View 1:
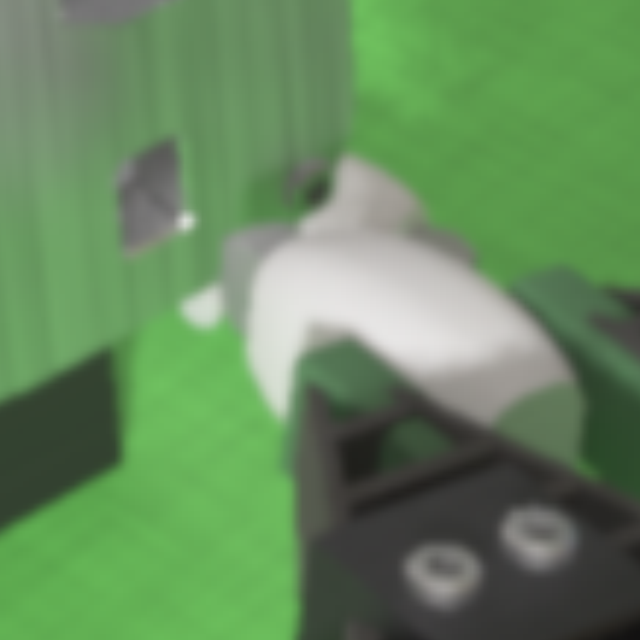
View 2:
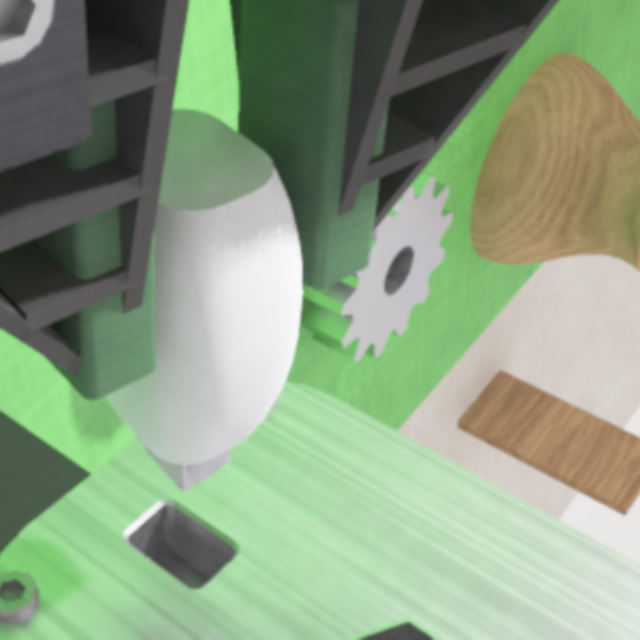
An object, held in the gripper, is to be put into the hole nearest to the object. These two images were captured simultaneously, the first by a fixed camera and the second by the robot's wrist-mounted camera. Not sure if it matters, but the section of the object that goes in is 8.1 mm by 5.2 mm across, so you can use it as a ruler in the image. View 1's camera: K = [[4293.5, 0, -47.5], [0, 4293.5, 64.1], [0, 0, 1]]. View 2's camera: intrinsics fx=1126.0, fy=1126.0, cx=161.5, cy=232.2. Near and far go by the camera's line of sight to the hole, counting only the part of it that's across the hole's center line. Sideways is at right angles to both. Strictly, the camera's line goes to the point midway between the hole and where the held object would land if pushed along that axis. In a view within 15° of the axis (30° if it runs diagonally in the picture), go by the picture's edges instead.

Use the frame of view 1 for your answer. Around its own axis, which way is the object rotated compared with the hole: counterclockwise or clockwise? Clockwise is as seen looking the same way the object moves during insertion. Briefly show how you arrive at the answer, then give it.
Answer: Across its tip, its midline runs from x=236, y=291 to x=241, y=230
Matched to the hole, that would run from x=242, y=288 to x=236, y=233
So it's rolled about 12° clockwise
Answer: Clockwise
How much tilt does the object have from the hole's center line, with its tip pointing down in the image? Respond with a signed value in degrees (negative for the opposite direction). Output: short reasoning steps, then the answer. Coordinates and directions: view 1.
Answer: Tip at x=239, y=261
20 mm back along its center line: x=409, y=377
If it were straight, that would be at x=403, y=393
The difference has a component of 16.1 px up in the image
At about 13.43 px/mm, that's 16.1 / 13.43 = 1.2 mm
Its back end leans asin(1.2 / 20) = 3° that way, so its tip points down in the image
Answer: 3
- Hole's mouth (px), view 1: x=153, y=195
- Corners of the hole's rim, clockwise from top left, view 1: x=117, y=168, x=181, y=134, x=189, y=223, x=126, y=256
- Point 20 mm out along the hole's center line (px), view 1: x=310, y=322
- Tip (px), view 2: x=180, y=463
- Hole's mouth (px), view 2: x=181, y=542
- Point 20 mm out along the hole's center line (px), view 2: x=178, y=385
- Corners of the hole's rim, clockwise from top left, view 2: x=123, y=536, x=167, y=498, x=239, y=548, x=196, y=589
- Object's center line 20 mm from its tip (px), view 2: x=183, y=295
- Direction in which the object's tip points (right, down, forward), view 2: [0.00, 0.78, 0.62]
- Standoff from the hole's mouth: 10.9 mm
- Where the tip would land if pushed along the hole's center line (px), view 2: x=181, y=544
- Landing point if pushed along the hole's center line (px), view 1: x=155, y=193
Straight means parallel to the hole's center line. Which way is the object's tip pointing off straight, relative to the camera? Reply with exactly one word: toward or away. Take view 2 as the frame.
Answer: away
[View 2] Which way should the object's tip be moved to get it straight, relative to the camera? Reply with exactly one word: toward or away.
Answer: toward
